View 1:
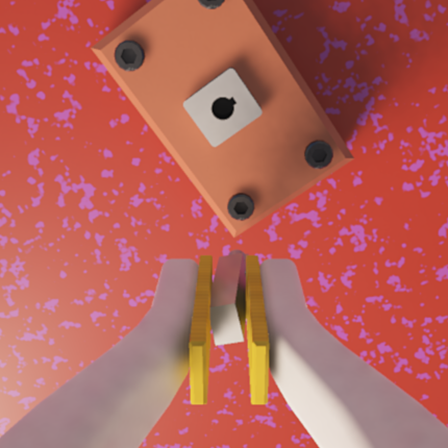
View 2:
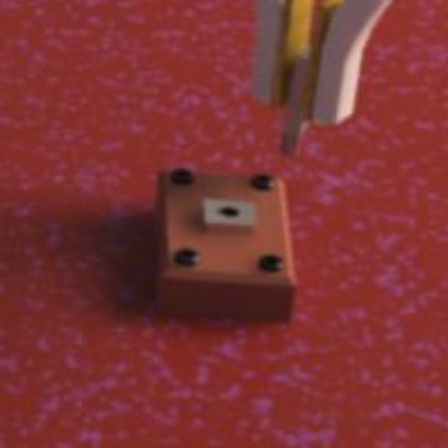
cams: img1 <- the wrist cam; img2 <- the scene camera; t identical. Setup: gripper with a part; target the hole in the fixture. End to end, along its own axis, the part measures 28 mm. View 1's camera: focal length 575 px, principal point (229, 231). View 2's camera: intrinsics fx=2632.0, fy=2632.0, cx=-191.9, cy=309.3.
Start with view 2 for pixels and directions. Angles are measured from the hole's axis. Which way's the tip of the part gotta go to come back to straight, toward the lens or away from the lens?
Toward
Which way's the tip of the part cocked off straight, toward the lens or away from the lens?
Away
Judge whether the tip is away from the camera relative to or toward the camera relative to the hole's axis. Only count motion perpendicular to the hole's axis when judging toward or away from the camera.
Away
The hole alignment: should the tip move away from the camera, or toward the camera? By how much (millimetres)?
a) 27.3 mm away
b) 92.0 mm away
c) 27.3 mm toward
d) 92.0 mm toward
c
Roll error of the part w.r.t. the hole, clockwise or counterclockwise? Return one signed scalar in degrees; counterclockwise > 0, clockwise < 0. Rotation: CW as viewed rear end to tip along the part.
-23
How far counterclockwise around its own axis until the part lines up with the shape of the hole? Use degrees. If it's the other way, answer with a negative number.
23
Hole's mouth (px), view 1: (222, 108)
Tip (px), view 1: (237, 257)
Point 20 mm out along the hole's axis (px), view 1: (221, 127)
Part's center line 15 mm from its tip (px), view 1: (231, 289)
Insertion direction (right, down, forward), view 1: [0.00, -0.35, 0.94]
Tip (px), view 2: (288, 153)
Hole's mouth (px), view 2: (229, 212)
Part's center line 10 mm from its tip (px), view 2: (297, 118)
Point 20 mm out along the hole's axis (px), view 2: (239, 136)
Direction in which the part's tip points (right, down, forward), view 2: [-0.09, 0.80, 0.59]
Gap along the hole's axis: 2.1 mm
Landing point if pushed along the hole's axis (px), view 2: (287, 161)
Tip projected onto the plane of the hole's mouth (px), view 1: (236, 253)
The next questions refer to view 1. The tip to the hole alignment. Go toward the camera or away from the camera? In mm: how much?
29.6 mm toward
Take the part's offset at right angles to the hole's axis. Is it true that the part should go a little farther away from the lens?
No
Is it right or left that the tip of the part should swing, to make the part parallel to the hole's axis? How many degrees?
5° left
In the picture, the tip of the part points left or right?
right
